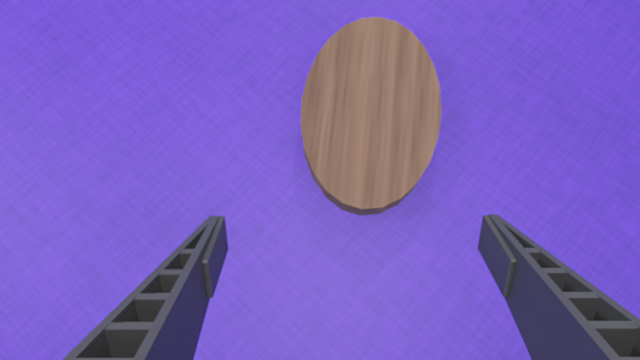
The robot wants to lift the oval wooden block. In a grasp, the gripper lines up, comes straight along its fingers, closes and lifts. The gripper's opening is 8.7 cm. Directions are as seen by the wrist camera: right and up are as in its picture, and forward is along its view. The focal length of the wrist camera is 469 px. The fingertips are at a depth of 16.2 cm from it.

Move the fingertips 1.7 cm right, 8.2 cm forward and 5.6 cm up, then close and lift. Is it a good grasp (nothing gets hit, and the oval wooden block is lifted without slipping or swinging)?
No.

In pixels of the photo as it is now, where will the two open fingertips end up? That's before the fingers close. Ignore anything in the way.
(291, 107) and (458, 106)

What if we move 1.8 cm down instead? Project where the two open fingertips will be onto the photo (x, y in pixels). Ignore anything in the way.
(226, 285) and (479, 284)

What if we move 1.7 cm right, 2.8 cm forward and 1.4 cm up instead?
(282, 190) and (498, 189)
